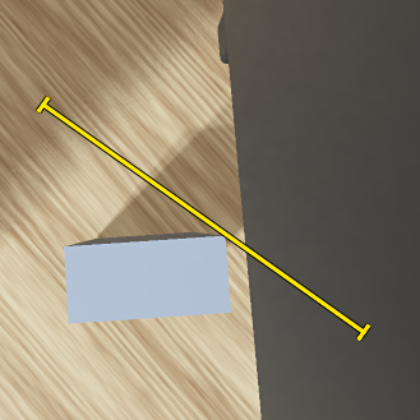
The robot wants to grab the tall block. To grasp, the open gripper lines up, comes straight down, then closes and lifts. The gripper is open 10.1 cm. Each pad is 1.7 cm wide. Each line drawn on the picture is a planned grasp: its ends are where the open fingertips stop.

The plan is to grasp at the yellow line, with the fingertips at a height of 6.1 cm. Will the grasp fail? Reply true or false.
true
